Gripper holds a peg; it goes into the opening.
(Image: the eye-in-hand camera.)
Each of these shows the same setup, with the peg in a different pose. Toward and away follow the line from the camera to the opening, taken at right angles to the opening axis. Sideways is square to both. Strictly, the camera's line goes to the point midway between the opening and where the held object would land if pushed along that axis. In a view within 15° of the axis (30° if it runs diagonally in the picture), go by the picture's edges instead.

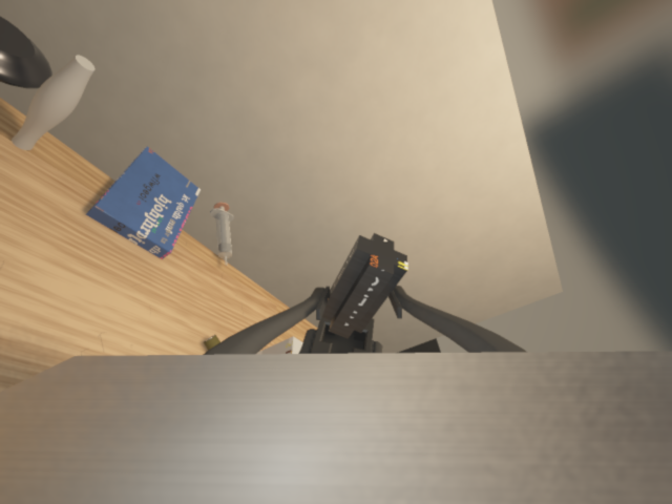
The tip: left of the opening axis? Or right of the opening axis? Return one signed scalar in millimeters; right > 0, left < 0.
-2.9

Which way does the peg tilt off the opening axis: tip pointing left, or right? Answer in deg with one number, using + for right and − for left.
-17
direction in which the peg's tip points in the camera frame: [-0.36, 0.71, 0.60]
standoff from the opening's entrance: 25.2 mm

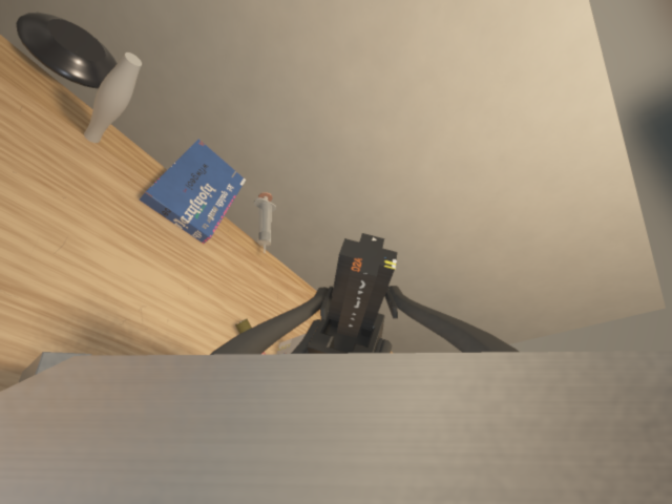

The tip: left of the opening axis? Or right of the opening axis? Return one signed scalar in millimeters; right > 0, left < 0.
2.0

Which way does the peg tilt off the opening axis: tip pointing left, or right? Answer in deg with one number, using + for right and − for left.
-8
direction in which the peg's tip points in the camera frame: [-0.12, 0.71, 0.70]
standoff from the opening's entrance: 9.1 mm

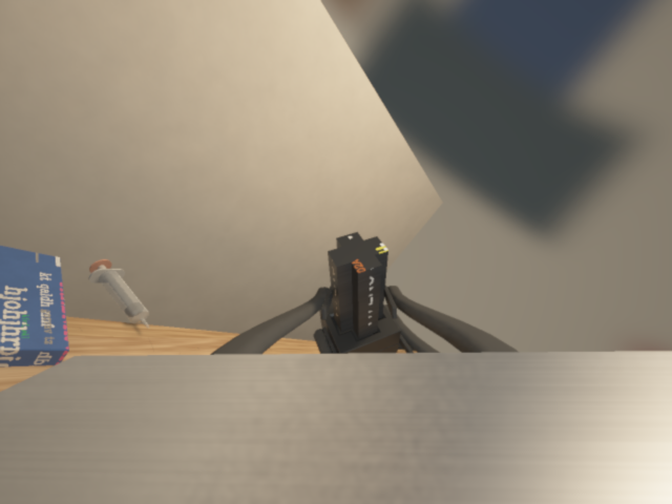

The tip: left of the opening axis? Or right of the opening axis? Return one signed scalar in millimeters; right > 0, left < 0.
0.3

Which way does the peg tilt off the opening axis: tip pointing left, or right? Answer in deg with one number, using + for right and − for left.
0
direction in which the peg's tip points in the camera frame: [0.05, 0.73, 0.68]
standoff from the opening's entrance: 0.2 mm

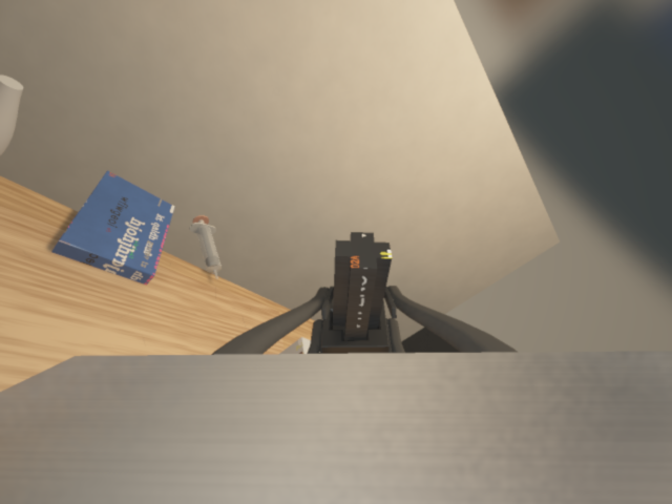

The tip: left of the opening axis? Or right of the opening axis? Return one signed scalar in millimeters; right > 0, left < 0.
0.3

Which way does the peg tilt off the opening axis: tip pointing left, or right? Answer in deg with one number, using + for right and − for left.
-5
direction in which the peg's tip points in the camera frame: [-0.03, 0.76, 0.65]
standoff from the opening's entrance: 1.6 mm

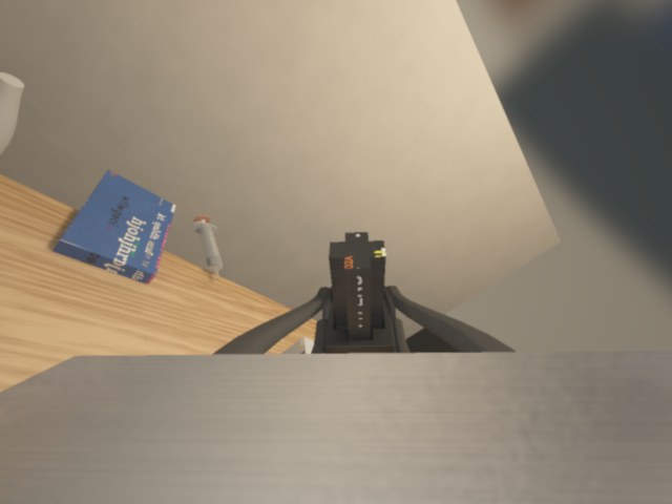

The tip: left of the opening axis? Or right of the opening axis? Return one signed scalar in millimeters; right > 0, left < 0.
0.0

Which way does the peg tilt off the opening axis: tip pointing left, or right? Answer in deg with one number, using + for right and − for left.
0
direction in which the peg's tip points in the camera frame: [0.06, 0.76, 0.65]
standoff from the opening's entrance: 0.1 mm

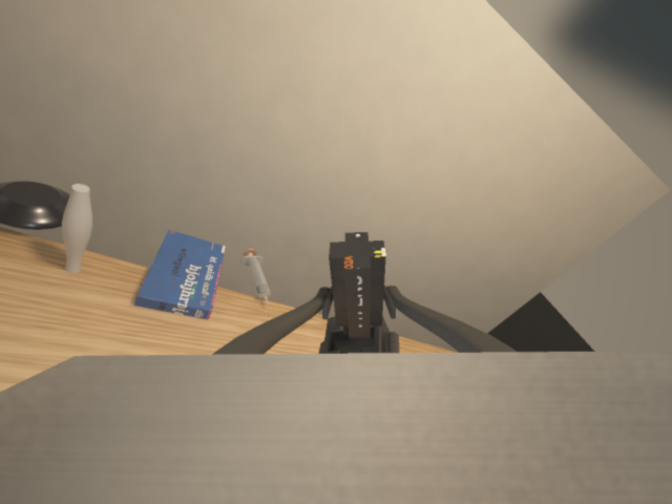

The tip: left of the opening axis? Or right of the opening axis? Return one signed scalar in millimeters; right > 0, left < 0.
9.4

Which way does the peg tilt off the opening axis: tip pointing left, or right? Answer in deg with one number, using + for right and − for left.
-15
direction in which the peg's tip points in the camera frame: [0.06, 0.76, 0.65]
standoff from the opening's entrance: 13.7 mm

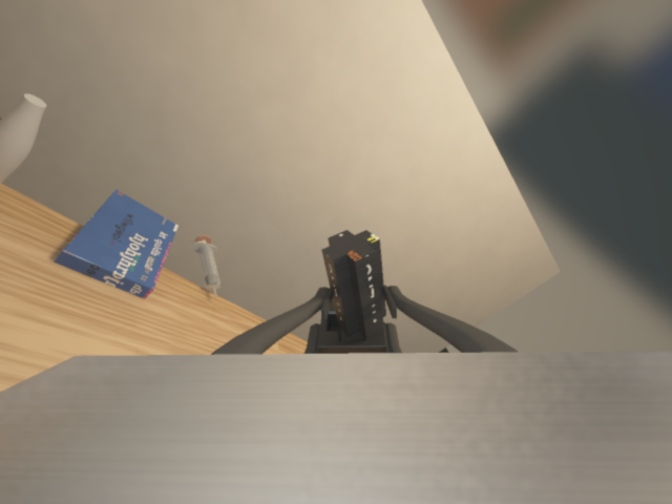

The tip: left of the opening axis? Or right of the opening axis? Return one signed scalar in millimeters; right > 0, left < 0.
5.8

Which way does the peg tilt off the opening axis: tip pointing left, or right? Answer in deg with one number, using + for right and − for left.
5
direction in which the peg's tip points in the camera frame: [0.15, 0.82, 0.56]
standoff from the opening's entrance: 1.7 mm

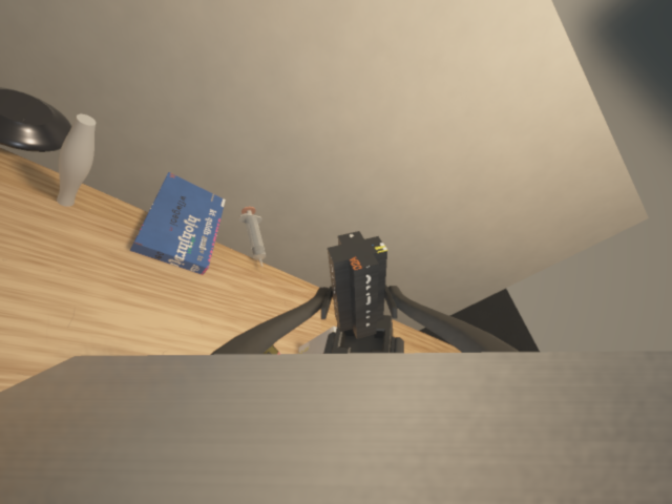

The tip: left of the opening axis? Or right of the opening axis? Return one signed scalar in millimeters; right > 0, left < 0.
1.2

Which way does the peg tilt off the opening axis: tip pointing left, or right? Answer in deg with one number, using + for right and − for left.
-7
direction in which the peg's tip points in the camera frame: [0.06, 0.76, 0.65]
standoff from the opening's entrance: 26.3 mm
